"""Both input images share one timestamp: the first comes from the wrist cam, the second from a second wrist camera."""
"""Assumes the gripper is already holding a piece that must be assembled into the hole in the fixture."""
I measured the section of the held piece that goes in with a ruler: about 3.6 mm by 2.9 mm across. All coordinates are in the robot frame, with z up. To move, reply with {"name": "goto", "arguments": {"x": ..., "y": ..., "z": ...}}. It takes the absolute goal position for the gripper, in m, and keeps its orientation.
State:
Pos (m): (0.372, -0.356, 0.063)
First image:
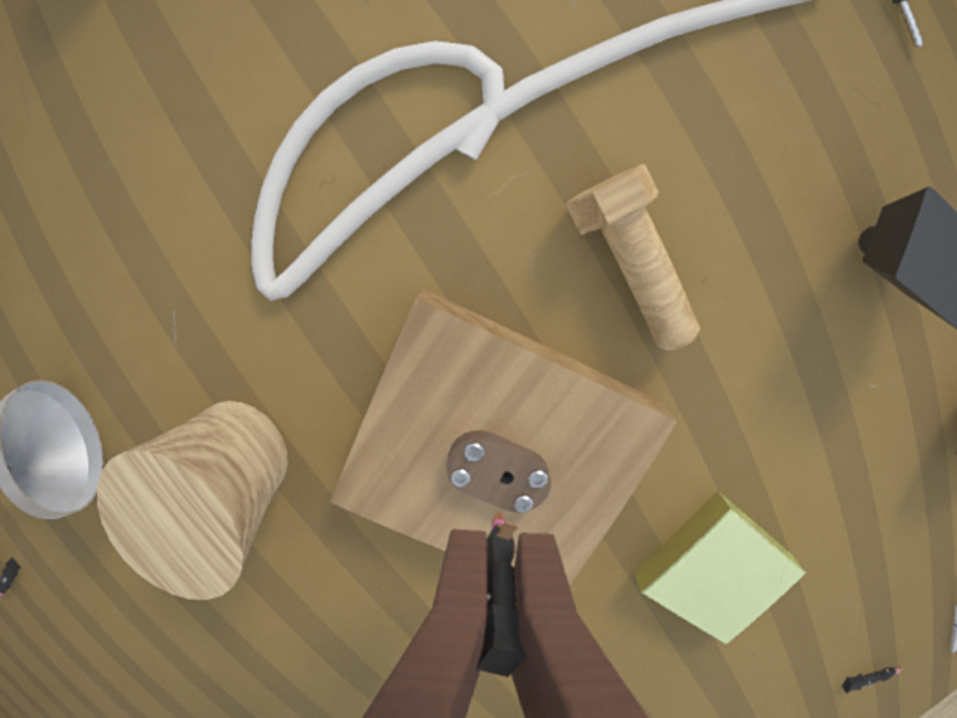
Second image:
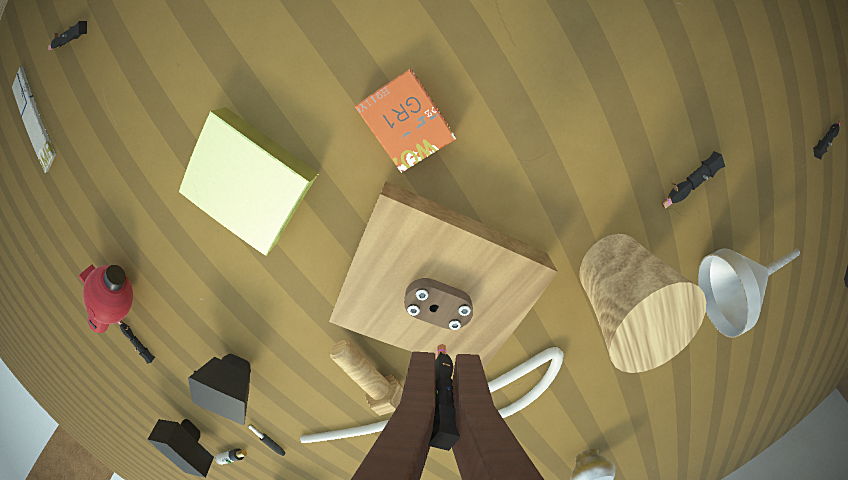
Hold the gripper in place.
{"name": "goto", "arguments": {"x": 0.372, "y": -0.356, "z": 0.063}}

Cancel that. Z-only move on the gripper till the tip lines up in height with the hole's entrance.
{"name": "goto", "arguments": {"x": 0.372, "y": -0.356, "z": 0.040}}
